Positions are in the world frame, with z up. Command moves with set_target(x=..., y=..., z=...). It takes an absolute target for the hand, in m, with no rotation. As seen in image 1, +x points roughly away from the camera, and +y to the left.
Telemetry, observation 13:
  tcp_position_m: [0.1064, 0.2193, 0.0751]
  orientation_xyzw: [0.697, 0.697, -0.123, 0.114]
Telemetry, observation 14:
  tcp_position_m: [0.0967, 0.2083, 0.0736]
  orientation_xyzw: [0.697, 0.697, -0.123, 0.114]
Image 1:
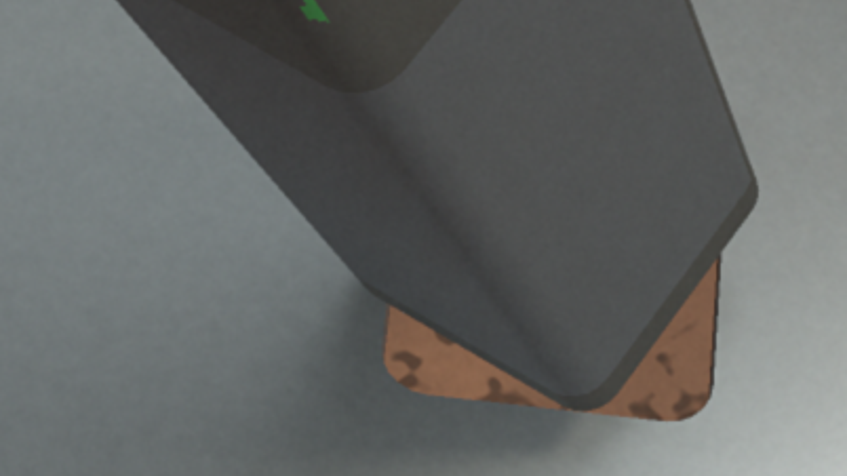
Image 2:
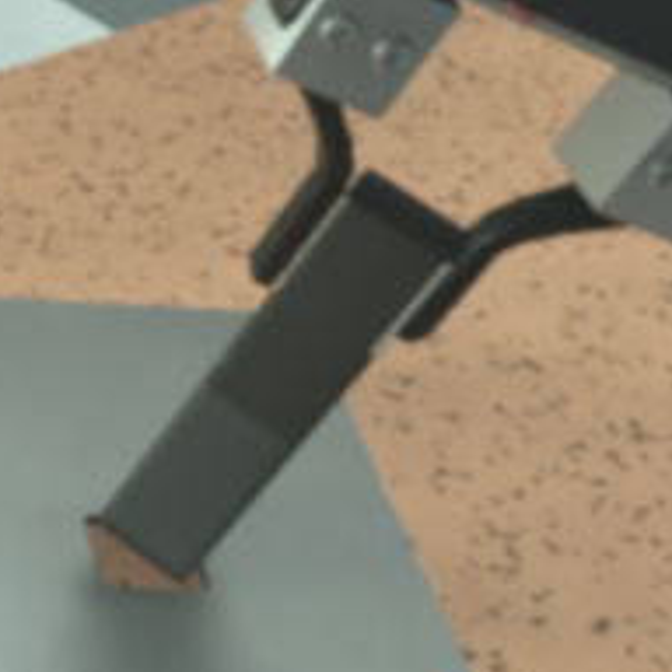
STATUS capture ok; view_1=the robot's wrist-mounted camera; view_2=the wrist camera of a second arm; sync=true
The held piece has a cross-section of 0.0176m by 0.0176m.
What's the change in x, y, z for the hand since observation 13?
[-0.0097, -0.0110, -0.0015]
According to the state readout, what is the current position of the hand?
[0.0967, 0.2083, 0.0736]
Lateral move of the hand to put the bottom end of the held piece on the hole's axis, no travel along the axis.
set_target(x=0.0967, y=0.2080, z=0.0736)
